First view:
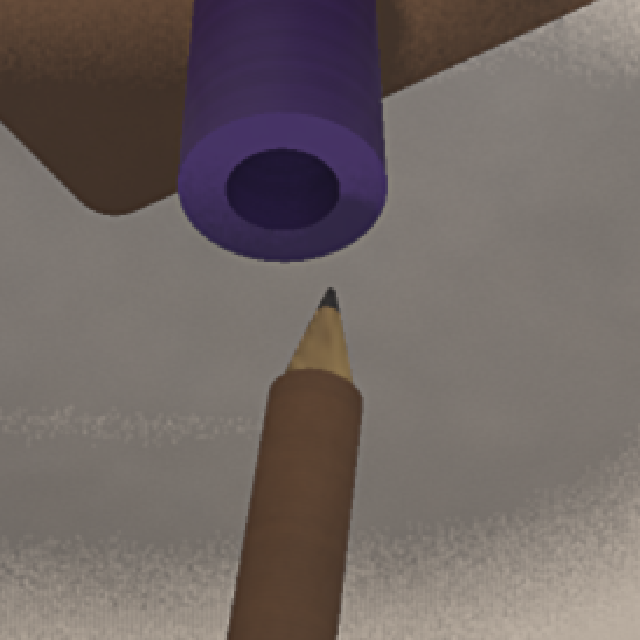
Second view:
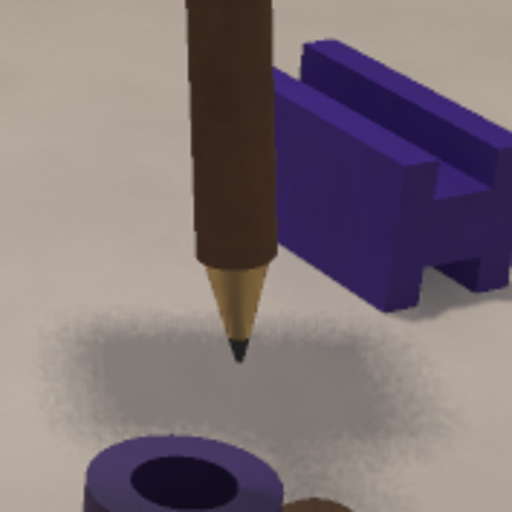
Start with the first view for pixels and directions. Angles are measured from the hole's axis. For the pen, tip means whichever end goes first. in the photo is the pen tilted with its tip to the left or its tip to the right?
right
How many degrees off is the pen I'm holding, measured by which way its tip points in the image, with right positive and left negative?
7°
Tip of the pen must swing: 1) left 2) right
1
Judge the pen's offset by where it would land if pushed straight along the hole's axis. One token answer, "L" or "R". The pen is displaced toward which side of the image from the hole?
R
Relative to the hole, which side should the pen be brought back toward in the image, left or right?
Left
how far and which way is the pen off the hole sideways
4.8 mm right
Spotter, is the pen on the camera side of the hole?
Yes
